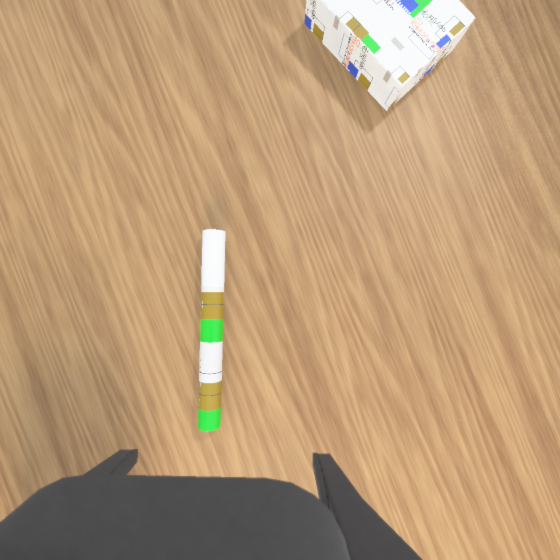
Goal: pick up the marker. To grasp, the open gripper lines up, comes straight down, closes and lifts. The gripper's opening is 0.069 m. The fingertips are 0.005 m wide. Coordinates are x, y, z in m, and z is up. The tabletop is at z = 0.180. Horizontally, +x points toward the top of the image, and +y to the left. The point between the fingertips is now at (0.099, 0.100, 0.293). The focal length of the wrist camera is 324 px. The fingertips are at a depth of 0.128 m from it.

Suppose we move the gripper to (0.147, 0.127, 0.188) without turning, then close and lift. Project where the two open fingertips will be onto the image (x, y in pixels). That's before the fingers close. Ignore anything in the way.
(164, 311) and (259, 313)

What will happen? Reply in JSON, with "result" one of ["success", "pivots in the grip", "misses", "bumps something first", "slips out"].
{"result": "success"}
